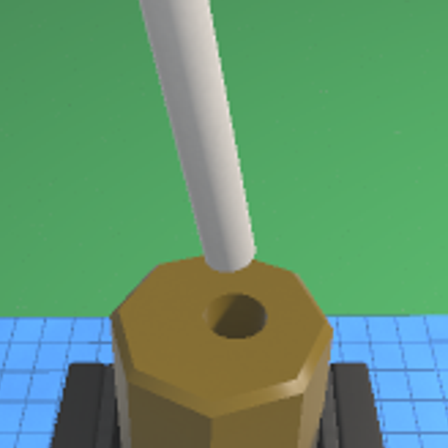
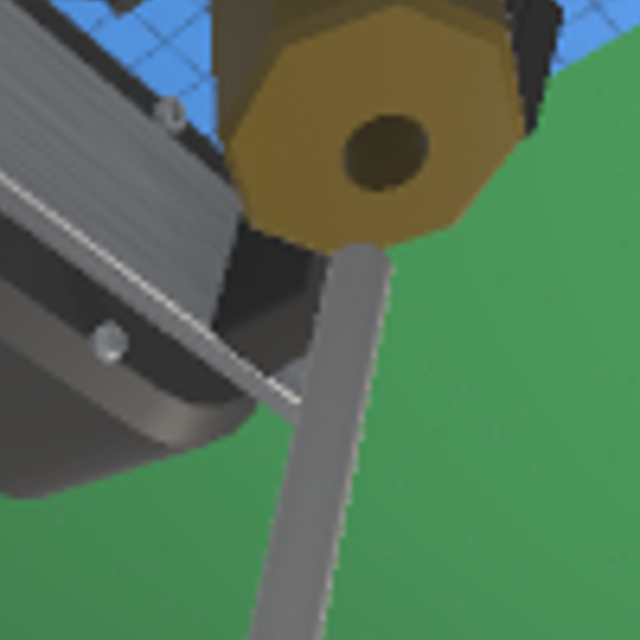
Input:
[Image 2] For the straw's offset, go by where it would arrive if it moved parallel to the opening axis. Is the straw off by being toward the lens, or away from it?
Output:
Away from the lens, 1.0 mm.
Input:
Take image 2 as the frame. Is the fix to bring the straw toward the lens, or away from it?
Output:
Toward the lens, 1.0 mm.
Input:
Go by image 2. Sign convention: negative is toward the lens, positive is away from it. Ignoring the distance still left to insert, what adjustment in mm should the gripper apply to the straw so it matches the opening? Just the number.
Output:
-1.0
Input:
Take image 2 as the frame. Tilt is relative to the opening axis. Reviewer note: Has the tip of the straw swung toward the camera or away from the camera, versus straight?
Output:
The tip has swung 4° away from the camera.
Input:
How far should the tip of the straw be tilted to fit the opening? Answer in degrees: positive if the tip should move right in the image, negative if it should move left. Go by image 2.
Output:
-12°
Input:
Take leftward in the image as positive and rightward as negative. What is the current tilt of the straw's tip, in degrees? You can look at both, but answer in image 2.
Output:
-12°
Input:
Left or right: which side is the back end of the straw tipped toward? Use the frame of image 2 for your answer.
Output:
Left
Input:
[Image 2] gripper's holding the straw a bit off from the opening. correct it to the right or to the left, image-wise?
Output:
to the right
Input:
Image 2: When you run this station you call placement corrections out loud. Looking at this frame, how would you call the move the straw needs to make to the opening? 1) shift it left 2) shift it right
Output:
2
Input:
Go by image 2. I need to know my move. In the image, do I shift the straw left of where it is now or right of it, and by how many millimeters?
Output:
Right of it, 3.5 mm
